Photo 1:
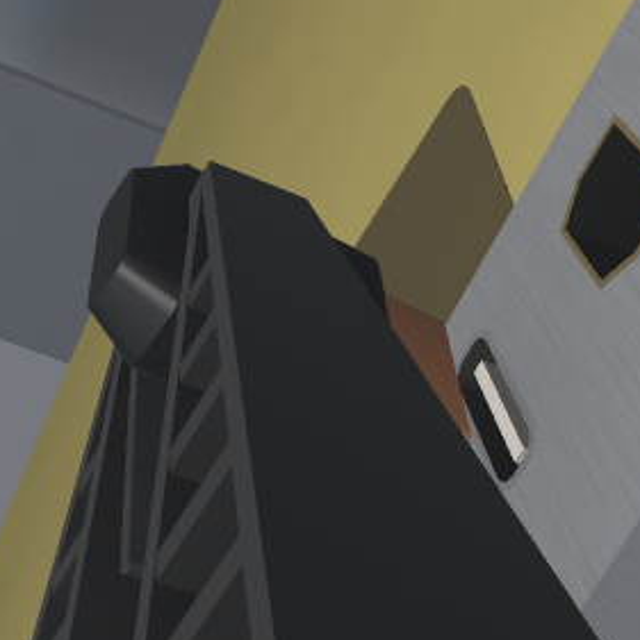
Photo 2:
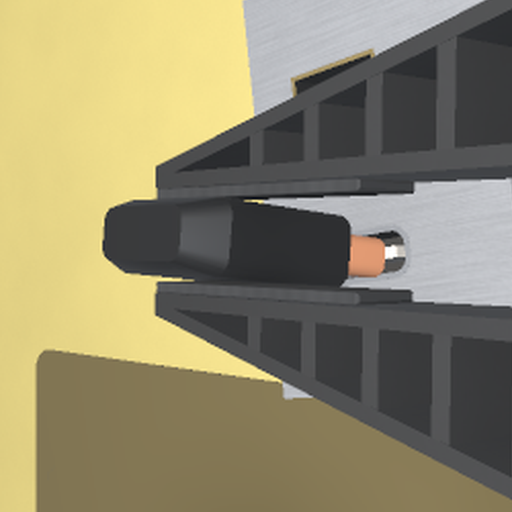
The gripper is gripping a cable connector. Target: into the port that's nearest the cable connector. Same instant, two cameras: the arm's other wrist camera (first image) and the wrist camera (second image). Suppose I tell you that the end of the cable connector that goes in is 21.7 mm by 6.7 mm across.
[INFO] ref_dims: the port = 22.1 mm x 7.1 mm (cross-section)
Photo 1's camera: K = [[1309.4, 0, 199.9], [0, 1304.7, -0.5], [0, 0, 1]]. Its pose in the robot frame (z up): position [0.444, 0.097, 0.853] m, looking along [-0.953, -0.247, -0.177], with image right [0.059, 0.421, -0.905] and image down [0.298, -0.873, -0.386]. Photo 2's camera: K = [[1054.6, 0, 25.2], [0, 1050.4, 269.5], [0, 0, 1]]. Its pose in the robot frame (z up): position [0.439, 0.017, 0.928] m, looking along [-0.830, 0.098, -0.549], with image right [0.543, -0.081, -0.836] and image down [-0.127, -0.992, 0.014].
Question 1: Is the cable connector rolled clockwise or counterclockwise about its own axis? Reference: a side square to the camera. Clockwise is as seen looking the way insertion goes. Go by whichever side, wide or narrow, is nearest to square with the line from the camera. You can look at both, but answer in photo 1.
Clockwise
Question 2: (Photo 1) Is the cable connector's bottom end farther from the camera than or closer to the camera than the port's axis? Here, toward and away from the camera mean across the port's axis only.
Closer
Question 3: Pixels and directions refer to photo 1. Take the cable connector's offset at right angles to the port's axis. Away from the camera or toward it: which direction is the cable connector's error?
Toward the camera.
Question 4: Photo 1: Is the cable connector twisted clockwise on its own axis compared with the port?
Yes
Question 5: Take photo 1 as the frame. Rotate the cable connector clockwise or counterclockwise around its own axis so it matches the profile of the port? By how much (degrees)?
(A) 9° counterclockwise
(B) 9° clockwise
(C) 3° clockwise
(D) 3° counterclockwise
A
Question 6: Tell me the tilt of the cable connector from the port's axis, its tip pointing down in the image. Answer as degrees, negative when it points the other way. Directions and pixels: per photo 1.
5
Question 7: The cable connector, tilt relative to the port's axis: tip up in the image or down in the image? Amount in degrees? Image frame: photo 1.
5° down
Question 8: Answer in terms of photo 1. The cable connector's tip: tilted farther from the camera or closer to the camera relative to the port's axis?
Farther
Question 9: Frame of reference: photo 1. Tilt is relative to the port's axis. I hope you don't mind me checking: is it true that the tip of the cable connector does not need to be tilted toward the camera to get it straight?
No
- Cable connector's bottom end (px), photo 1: [441, 395]
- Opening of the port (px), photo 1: [491, 405]
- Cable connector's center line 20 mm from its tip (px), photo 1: [292, 322]
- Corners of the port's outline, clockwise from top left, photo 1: [480, 330], [535, 440], [503, 492], [453, 376]
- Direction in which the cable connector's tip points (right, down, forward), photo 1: [0.86, 0.46, 0.20]
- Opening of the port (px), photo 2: [352, 258]
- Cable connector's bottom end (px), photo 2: [333, 257]
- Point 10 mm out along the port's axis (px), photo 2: [314, 258]
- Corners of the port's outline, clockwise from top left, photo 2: [303, 247], [402, 228], [407, 270], [307, 285]
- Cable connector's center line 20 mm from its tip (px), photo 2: [250, 246]
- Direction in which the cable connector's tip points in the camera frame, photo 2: [0.84, 0.08, 0.54]
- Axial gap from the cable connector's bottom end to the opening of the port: 0.0071 m
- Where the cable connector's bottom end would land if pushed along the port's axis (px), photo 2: [361, 256]
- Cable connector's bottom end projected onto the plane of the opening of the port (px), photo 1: [495, 415]
